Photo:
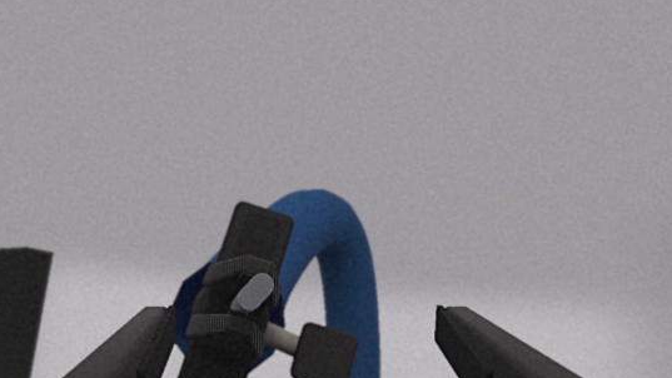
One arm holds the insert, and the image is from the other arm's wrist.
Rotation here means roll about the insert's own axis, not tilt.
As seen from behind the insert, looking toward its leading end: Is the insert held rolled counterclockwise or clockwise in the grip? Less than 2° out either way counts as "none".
Counterclockwise
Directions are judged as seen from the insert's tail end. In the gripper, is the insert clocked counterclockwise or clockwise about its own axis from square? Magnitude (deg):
26° counterclockwise
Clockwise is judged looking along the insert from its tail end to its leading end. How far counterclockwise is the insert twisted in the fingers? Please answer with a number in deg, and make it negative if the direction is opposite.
+26
